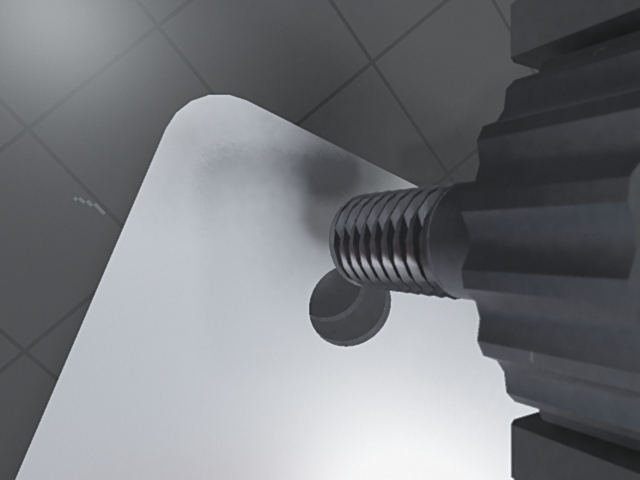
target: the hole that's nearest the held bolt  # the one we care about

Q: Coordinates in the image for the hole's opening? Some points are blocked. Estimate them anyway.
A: [350, 305]
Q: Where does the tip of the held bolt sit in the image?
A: [365, 240]
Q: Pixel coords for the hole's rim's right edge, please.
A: [391, 302]
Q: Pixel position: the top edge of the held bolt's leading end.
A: [361, 198]
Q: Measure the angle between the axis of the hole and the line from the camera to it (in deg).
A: 25.8°
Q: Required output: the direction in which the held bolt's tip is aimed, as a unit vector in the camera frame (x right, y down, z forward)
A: [-0.55, 0.00, 0.84]
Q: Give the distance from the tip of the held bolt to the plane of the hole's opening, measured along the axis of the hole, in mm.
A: 10.7 mm
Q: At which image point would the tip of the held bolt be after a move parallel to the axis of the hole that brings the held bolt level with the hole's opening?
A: [346, 230]
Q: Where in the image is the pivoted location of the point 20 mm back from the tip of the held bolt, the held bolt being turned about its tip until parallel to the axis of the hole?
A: [416, 269]
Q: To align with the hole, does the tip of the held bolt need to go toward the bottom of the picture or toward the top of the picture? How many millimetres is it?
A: down, 15.0 mm
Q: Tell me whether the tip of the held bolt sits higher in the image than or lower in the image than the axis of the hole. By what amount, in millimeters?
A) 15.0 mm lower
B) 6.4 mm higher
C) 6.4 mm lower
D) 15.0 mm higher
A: D
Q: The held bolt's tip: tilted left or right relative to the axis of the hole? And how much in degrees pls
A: left, 18.4°
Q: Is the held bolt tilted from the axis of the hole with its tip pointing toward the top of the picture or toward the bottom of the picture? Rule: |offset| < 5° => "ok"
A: down
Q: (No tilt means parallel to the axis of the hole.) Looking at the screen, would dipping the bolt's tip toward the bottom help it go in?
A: No
